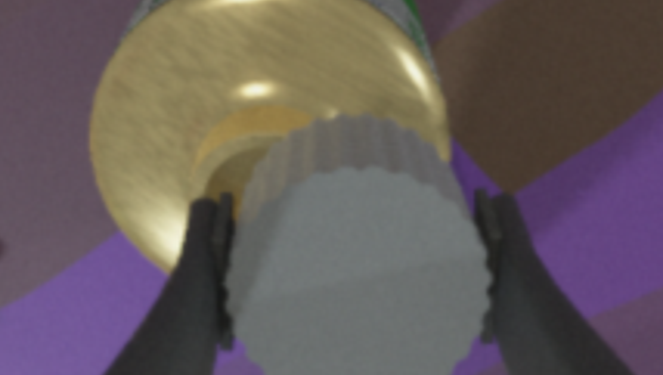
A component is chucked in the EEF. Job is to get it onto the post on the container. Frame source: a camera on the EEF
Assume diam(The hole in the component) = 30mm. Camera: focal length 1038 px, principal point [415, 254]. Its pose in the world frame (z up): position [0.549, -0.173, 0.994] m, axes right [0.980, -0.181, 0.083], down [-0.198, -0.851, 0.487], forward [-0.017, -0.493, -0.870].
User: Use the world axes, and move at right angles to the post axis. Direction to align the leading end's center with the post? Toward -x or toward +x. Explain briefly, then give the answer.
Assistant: Move to the right ≈ -14.0 mm, along [0.97, -0.24, 0.00]
Move further from the camera ≈ 7.5 mm, along [-0.24, -0.97, 0.00]
x: -14.0 × 0.97 + 7.5 × -0.24 = -15.4 mm
So: -x
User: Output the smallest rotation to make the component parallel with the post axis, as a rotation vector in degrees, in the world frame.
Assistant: [7, -1, 0]
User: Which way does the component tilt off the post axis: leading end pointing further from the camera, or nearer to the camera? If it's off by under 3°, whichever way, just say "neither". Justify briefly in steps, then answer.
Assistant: If it were straight, the component would be seen about 27° from end-on
It's seen about 20° from end-on
Its rear end leans 27 - 20 = 7° nearer to the camera, so its leading end points further from the camera
So: further
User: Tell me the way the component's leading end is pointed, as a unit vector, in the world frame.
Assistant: [-0.03, -0.13, -0.99]
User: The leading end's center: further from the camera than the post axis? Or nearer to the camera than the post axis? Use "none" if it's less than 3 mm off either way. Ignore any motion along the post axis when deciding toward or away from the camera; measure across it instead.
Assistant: nearer
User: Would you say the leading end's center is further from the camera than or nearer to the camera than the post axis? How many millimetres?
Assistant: nearer, 7.5 mm
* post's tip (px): [268, 207]
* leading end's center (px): [353, 222]
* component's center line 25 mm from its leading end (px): [358, 285]
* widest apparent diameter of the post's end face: 156 px
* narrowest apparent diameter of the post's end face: 137 px
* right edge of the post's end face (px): [346, 208]
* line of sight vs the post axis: 27°
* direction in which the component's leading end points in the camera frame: [-0.08, -0.37, 0.93]
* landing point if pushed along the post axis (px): [349, 170]
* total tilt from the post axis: 8°
